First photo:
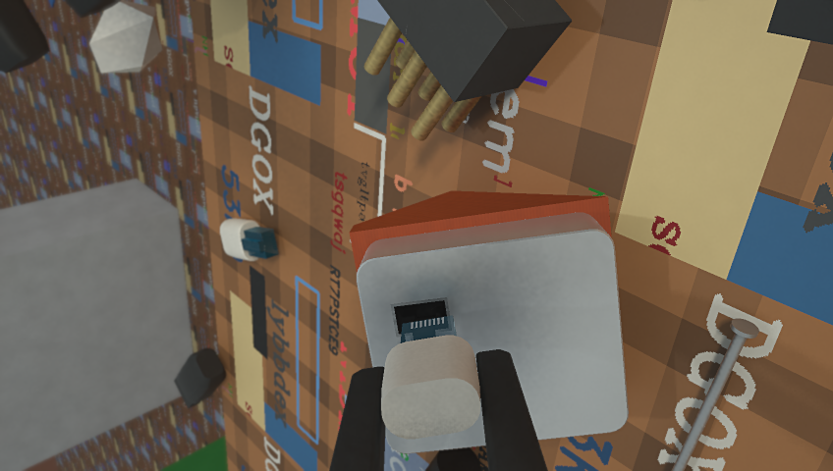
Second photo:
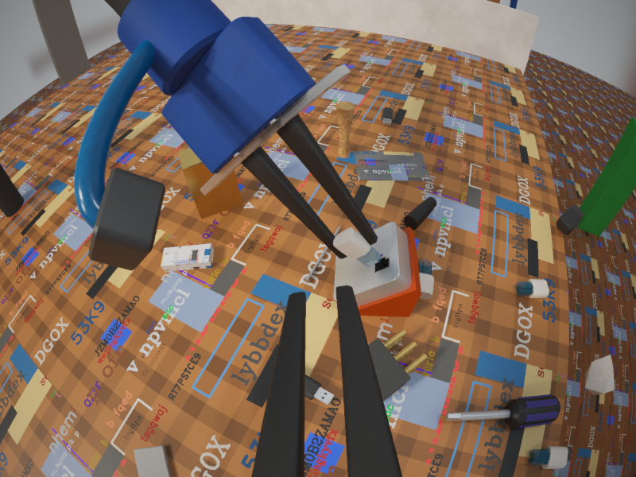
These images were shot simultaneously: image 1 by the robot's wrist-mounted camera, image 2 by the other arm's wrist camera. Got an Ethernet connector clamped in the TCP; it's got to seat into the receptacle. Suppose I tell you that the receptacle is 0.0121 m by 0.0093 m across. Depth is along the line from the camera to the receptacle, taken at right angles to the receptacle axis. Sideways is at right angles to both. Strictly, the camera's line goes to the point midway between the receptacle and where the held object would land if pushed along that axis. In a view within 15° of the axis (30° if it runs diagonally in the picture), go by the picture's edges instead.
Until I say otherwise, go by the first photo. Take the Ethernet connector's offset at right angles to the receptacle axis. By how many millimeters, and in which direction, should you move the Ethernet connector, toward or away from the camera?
1 mm toward the camera

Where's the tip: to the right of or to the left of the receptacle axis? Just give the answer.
right

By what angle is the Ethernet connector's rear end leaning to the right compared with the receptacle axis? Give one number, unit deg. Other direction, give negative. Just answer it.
2

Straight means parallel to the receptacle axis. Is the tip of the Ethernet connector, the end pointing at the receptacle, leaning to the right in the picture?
No

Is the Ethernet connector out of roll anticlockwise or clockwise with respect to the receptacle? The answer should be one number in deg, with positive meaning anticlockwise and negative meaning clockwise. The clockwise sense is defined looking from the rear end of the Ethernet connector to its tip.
2
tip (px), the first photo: (430, 332)
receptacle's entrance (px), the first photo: (421, 317)
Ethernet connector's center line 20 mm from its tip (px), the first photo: (430, 374)
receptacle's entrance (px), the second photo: (382, 265)
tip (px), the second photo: (374, 260)
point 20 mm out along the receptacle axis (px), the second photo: (365, 251)
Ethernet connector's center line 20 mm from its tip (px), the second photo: (356, 246)
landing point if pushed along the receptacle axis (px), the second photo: (379, 264)
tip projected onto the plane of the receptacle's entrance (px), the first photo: (431, 321)
